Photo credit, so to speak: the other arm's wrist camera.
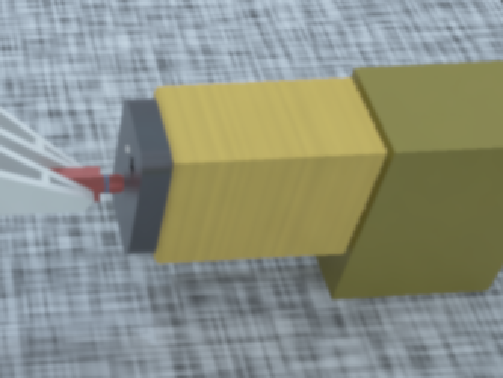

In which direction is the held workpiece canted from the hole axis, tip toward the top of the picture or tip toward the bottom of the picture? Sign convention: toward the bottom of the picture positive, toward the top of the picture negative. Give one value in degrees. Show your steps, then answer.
Tip at [123, 182]
10 mm back along its center line: [87, 184]
If it were straight, that would be at [87, 184]
The difference has a component of 0.2 px toward the top of the picture
At about 3.61 px/mm, that's 0.2 / 3.61 = 0.1 mm
Its rear end leans asin(0.1 / 10) = 1° that way, so its tip points toward the bottom of the picture
Answer: 1
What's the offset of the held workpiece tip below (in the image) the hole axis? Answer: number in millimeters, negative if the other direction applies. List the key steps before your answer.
Tip at [123, 182], hole at [132, 165]
Gap along the axis ≈ 0.4 mm
Pushed straight in, it lands at [124, 182]
Its miss has a component of 17.1 px toward the bottom of the picture
Scale that way ≈ 3.68 px/mm
Offset = 17.1 / 3.68 = 4.6 mm
Answer: 4.6
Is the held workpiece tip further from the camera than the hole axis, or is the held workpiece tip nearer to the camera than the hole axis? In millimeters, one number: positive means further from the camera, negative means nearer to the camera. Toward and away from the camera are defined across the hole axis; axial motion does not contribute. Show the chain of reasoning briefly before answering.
Tip at [123, 182], hole at [132, 165]
Gap along the axis ≈ 0.4 mm
Pushed straight in, it lands at [124, 182]
Its miss has a component of 8.2 px further from the camera
Scale that way ≈ 0.75 px/mm
Offset = 8.2 / 0.75 = 10.9 mm
Answer: 10.9
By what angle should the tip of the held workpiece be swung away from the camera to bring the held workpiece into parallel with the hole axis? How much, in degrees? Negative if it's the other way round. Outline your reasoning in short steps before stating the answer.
If it were straight, the held workpiece would be seen about 79° from end-on
It's seen about 85° from end-on
Its rear end leans 85 - 79 = 6° further from the camera, so its tip points nearer to the camera
Answer: 6
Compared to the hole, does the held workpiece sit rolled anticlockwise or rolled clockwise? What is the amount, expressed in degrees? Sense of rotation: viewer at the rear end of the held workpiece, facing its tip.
Hard to tell from this view: somewhere between 11° clockwise and 26° anticlockwise. I'd look again from closer, or from another side.
